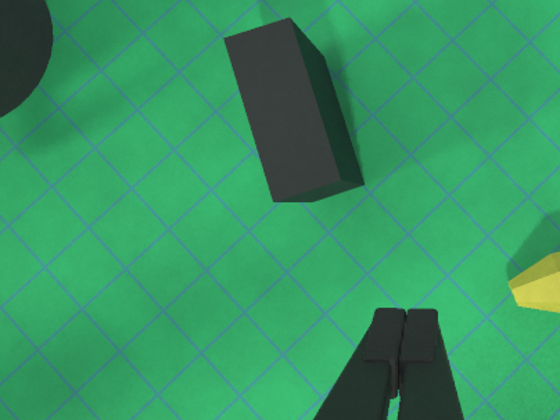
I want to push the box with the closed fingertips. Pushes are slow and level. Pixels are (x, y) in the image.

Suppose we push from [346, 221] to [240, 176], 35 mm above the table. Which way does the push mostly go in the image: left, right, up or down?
left

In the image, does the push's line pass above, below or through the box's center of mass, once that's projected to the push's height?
Below it

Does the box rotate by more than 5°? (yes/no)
yes
